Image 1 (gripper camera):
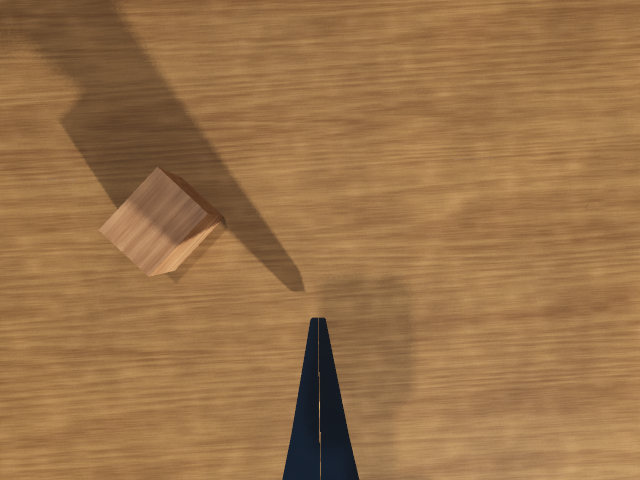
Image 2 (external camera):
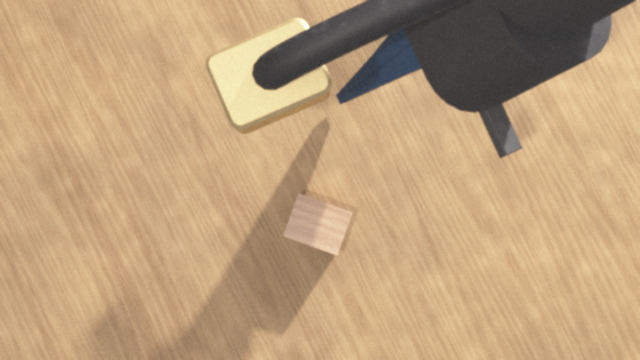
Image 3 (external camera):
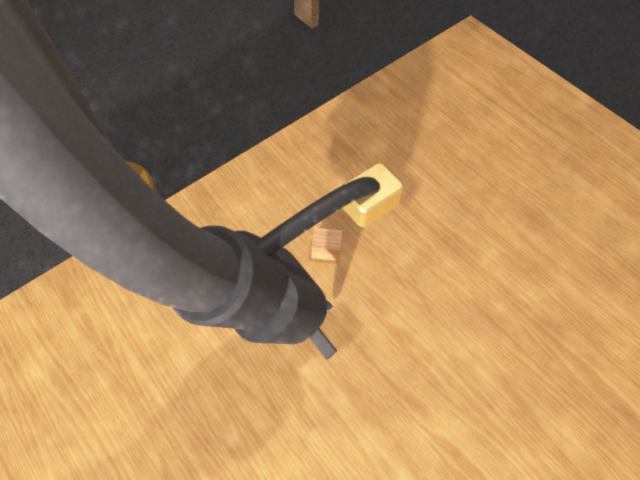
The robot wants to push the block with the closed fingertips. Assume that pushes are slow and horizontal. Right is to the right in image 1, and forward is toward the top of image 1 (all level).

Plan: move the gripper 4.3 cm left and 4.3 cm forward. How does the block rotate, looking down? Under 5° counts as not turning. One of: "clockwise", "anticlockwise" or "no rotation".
anticlockwise

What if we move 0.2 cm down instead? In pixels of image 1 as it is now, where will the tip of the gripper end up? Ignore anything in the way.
(318, 320)

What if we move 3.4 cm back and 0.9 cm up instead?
(318, 416)
